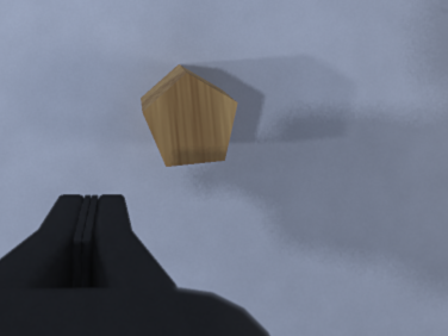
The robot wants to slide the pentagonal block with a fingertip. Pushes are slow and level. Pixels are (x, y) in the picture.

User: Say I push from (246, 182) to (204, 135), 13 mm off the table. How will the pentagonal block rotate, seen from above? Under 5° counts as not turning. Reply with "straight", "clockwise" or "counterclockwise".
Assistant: straight
